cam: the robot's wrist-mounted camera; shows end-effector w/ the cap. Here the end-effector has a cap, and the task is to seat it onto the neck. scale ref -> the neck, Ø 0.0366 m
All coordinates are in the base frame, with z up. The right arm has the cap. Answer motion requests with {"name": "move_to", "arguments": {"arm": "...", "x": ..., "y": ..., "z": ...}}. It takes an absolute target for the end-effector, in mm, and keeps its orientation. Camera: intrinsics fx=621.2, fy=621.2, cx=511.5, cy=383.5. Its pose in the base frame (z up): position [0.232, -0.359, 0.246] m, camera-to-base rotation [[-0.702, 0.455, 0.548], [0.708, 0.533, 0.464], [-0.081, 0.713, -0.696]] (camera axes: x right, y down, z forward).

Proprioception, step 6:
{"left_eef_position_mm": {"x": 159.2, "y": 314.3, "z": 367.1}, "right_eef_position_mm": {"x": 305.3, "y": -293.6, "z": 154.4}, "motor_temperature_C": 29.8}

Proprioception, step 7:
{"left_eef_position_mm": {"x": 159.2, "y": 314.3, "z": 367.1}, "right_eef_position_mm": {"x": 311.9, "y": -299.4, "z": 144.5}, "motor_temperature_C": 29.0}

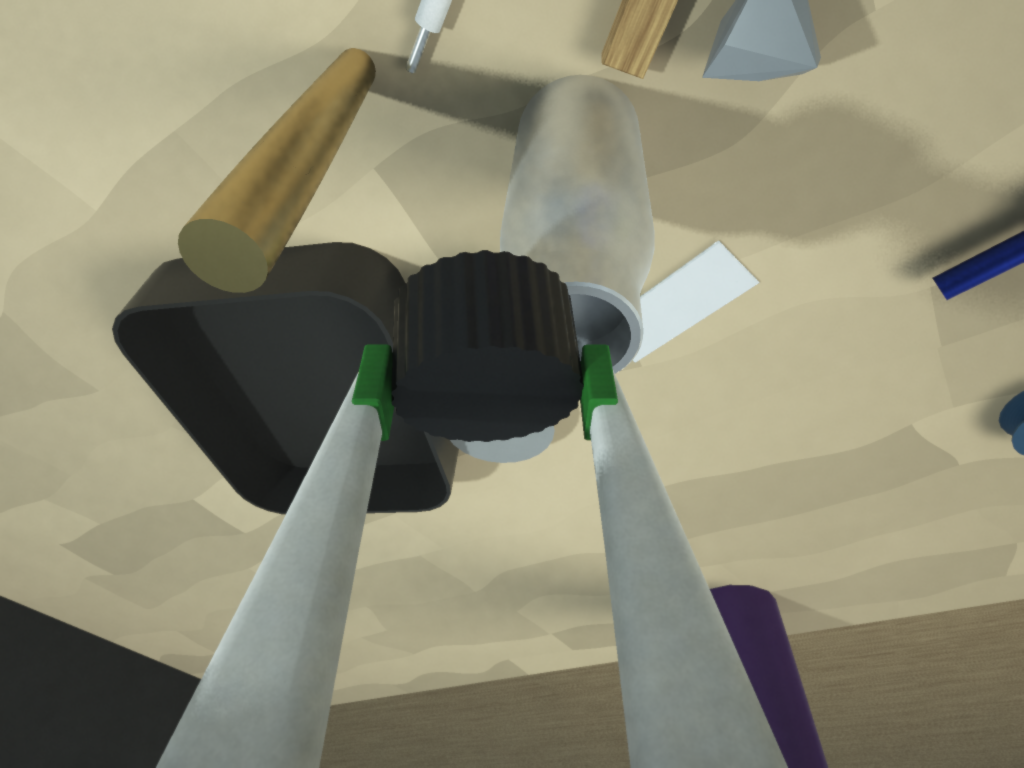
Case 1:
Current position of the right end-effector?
{"x": 311.9, "y": -299.4, "z": 144.5}
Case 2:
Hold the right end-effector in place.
{"name": "move_to", "arguments": {"arm": "right", "x": 311.9, "y": -299.4, "z": 144.5}}
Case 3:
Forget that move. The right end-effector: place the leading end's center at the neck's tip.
{"name": "move_to", "arguments": {"arm": "right", "x": 307.9, "y": -271.0, "z": 132.9}}
